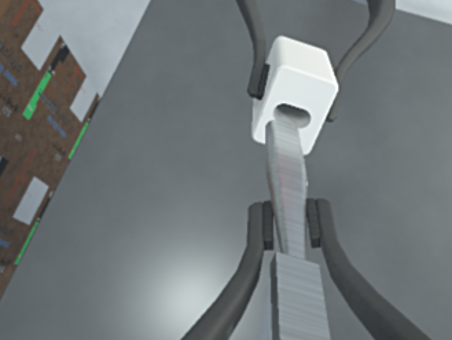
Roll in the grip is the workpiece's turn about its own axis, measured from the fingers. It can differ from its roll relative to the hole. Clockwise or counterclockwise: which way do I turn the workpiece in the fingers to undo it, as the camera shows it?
counterclockwise

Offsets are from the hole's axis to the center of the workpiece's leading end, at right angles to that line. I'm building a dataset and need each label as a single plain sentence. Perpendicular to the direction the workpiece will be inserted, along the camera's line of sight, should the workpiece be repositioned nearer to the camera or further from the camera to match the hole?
It should be repositioned further from the camera.

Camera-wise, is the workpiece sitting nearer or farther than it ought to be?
nearer

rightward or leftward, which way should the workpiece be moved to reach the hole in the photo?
rightward

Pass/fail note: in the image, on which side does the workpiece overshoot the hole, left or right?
Left
